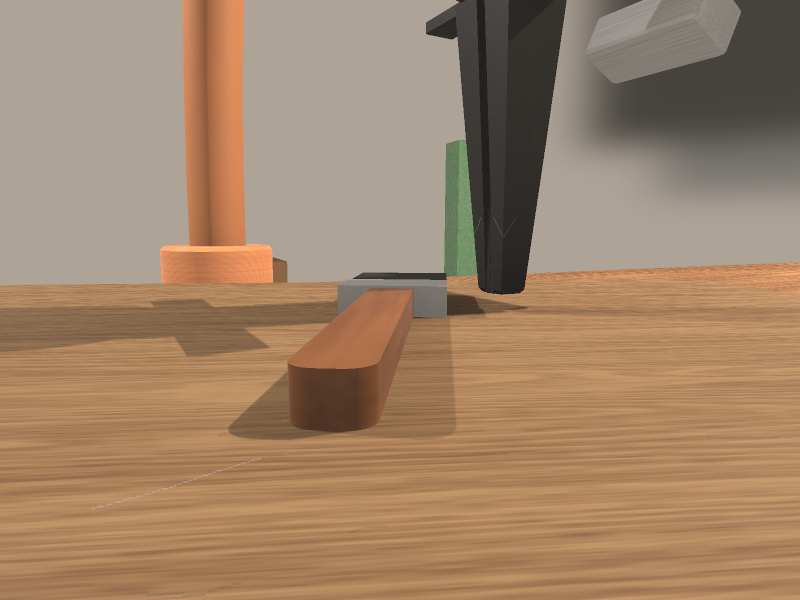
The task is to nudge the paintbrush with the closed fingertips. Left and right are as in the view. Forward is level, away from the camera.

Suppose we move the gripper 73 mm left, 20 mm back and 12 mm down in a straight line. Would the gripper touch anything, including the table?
Yes
